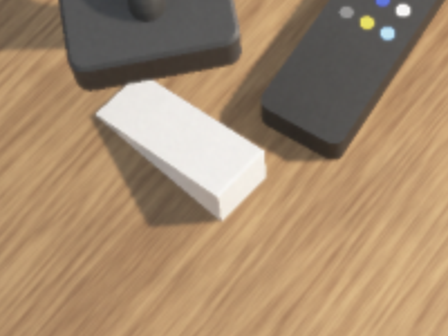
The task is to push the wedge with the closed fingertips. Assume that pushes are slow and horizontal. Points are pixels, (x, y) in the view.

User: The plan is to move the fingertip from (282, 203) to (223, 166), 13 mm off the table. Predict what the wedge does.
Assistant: It slides along with almost no turn.
